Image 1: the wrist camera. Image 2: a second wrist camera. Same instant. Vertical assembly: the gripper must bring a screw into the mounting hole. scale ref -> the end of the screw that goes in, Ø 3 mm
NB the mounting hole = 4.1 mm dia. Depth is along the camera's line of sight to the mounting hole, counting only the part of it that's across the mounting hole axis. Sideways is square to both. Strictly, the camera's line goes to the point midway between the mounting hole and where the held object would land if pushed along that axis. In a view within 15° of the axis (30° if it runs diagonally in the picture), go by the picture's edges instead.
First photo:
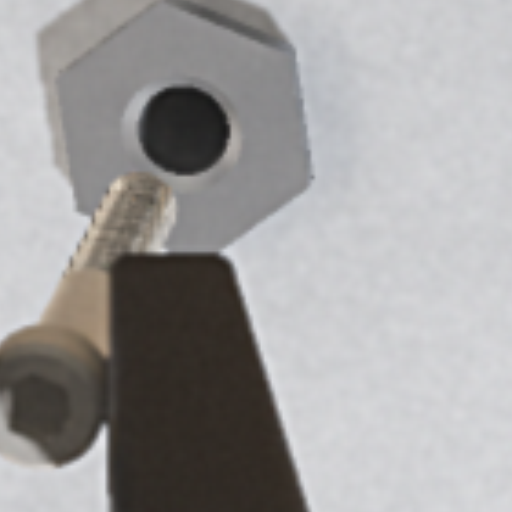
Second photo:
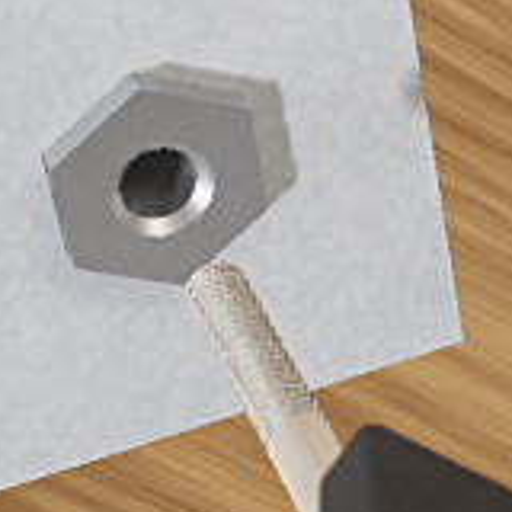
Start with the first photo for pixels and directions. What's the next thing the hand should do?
It's lined up and straight, so guide it straight in.
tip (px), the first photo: (141, 204)
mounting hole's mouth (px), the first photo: (181, 134)
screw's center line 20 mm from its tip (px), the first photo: (59, 366)
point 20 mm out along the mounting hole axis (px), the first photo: (110, 276)
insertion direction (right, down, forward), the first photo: [0.17, -0.21, 0.96]
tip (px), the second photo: (216, 286)
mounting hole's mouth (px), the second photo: (161, 189)
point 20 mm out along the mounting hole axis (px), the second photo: (280, 409)
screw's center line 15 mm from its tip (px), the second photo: (312, 464)
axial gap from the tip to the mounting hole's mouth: 9.9 mm
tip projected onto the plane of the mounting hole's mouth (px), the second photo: (160, 183)
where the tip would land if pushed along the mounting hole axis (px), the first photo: (174, 138)
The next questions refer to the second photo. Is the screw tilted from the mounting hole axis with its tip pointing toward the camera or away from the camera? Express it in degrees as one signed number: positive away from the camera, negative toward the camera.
0
